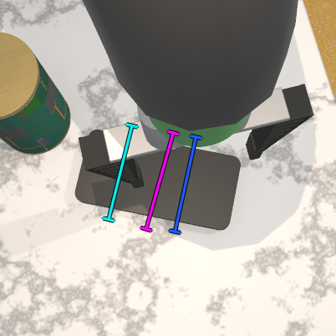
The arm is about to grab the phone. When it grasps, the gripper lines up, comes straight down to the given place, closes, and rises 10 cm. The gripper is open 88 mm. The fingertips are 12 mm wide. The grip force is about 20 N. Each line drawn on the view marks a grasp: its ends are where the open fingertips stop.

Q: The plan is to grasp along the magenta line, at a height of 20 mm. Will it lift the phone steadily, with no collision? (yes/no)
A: no
